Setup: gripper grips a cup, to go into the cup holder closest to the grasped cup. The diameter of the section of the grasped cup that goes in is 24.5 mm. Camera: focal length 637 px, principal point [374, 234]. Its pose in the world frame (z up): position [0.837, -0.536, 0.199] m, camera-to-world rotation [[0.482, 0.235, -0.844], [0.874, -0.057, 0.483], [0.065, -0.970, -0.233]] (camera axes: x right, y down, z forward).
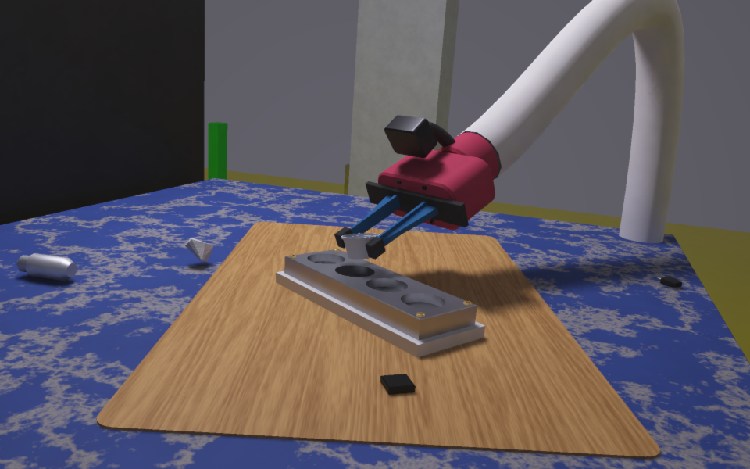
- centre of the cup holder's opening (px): [354, 270]
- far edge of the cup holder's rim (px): [355, 265]
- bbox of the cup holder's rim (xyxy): [334, 265, 374, 276]
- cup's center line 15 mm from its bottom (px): [360, 241]
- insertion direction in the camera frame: [-0.07, 0.97, 0.23]
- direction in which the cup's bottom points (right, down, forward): [0.05, 0.99, 0.11]
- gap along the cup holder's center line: 12.1 mm
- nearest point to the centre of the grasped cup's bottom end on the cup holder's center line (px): [355, 258]
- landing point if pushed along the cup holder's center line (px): [360, 269]

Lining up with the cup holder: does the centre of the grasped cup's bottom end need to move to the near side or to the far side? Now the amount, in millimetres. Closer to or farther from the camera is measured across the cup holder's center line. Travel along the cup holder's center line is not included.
Hard to tell from this view: somewhere between 9.0 mm to the near side and 4.0 mm to the far side. I'd look again from closer, or from another side.

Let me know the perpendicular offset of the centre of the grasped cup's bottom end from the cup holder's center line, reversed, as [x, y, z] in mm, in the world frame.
[2.2, -7.5, 0.0]

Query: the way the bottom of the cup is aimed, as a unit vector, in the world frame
[0.16, 0.04, -0.99]

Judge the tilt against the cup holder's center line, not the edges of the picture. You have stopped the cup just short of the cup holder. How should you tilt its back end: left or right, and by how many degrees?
Right, 6°

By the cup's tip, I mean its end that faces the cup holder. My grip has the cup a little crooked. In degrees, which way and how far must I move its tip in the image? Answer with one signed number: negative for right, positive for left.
6°

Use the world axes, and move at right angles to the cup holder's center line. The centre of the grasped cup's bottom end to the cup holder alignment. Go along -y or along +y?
-y

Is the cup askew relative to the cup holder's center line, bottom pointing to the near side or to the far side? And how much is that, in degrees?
7° to the near side

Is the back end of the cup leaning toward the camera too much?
No
